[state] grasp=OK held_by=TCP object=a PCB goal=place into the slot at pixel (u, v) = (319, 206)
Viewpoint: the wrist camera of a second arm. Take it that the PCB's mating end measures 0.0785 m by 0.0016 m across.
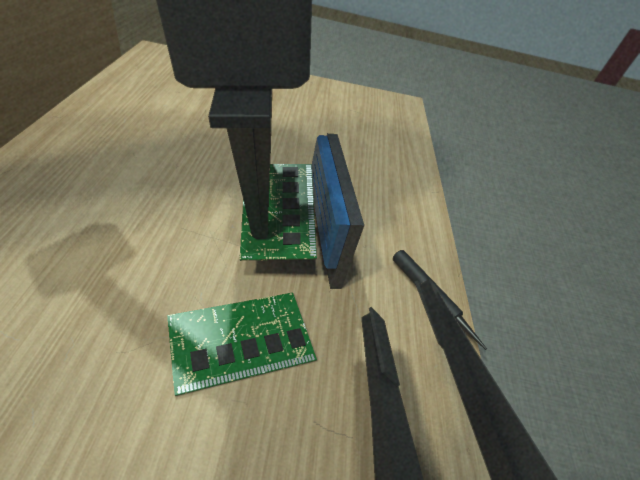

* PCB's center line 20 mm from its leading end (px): x=284, y=208
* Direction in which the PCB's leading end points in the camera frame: [1.00, -0.02, 0.05]
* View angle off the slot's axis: 78°
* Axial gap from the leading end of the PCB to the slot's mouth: 4.7 mm
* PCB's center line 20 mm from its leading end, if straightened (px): x=285, y=206
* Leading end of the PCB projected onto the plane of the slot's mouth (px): x=320, y=208

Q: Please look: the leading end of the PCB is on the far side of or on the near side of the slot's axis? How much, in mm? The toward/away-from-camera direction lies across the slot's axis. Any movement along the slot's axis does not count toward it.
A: Unclear from this view: probably between 10.0 mm to the near side and 4.0 mm to the far side. I'd look again from closer, or from another side.

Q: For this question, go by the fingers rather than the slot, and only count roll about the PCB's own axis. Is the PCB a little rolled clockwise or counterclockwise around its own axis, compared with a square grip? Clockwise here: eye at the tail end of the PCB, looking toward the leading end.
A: Clockwise

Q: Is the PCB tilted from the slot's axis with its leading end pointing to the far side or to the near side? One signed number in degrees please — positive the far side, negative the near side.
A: -7

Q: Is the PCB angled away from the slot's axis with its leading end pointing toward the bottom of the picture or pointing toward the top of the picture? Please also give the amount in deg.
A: 3° up

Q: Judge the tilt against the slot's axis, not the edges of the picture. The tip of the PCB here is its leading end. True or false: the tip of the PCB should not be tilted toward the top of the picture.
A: True

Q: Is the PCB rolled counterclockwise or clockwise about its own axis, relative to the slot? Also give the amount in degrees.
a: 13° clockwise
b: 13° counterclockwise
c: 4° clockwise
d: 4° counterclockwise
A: a

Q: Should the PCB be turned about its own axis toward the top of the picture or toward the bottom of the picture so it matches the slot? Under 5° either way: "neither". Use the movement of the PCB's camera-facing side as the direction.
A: Up
